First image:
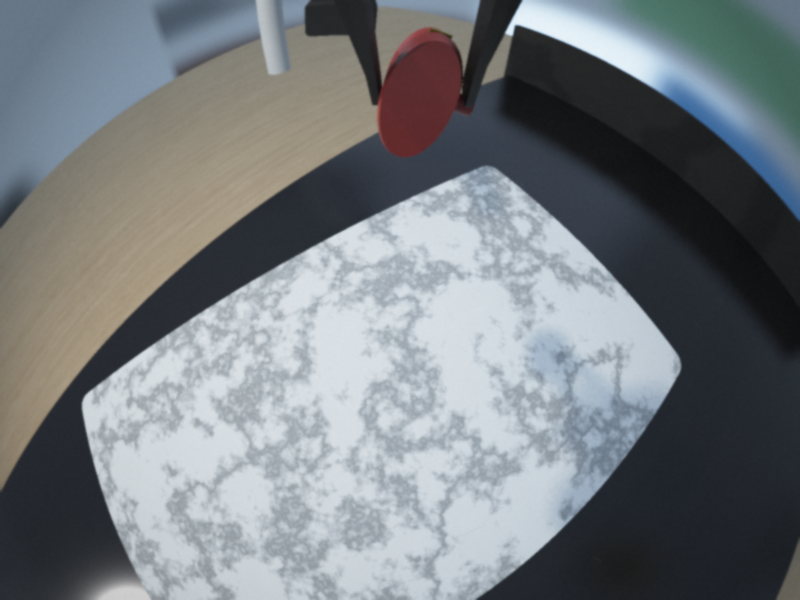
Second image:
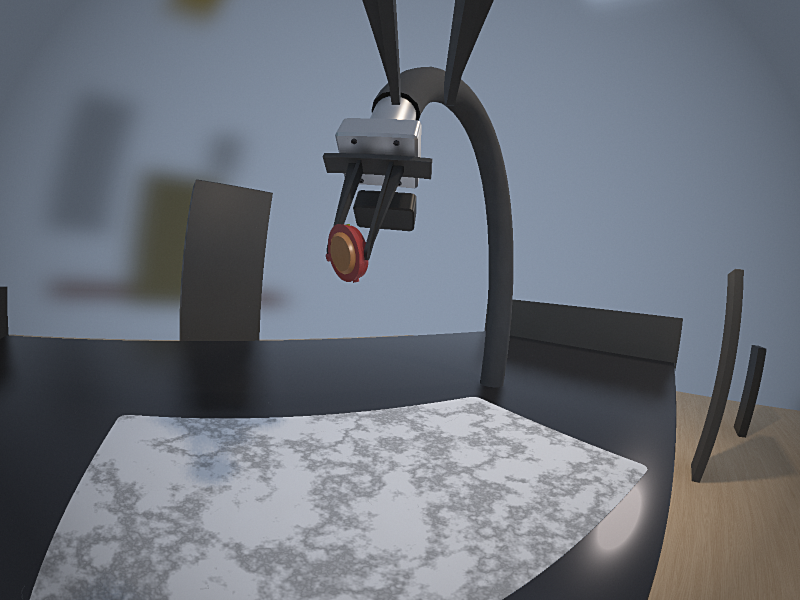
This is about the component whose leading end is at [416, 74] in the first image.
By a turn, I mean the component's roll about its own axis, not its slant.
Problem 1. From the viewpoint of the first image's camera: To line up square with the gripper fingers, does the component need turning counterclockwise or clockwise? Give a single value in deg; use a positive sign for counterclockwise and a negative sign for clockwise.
18.3
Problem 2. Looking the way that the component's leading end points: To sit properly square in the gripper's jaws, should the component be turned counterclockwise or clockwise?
Counterclockwise
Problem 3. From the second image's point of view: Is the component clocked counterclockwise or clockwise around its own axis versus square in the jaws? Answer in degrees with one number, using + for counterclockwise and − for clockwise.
18.3
